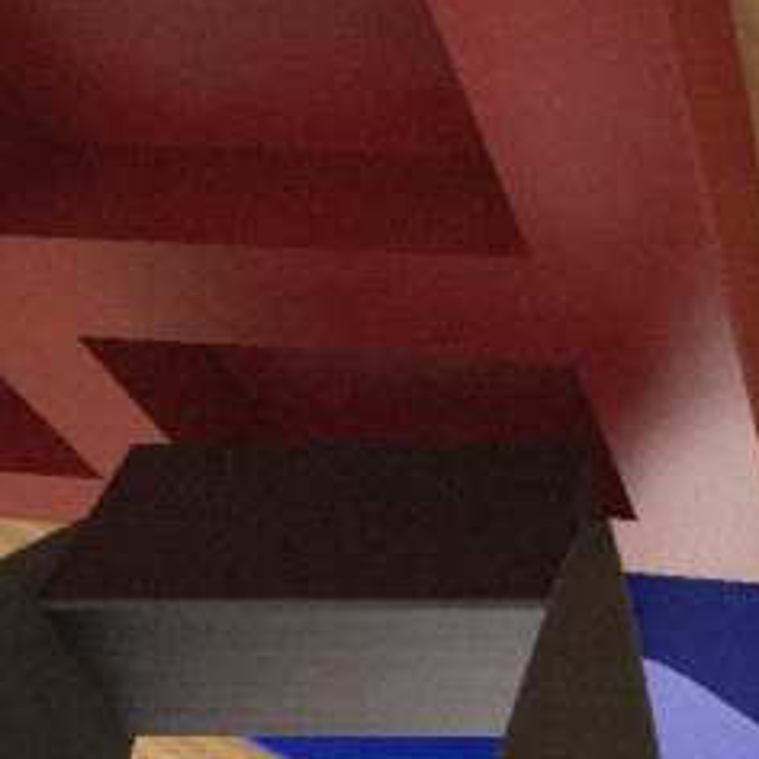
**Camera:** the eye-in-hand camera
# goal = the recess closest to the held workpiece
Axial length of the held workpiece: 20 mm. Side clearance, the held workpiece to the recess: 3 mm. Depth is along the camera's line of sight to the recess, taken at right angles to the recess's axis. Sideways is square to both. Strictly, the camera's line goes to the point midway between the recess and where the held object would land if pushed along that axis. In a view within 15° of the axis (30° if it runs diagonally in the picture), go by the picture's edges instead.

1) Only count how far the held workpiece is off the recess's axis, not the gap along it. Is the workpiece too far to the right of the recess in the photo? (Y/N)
Y

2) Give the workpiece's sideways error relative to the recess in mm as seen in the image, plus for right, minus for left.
+4.4 mm

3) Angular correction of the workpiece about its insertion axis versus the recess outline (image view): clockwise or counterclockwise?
counterclockwise

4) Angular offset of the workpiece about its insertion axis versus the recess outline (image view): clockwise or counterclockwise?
clockwise

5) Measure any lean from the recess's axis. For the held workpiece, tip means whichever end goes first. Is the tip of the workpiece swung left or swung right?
It's swung left.

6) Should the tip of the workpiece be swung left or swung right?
It should be swung right.

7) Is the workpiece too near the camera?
No

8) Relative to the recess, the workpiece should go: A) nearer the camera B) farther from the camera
A

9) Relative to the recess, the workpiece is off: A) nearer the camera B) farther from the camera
B

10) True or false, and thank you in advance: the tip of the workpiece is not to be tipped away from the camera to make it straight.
True

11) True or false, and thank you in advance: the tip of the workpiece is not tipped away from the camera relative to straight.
False

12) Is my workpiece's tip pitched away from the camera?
Yes.
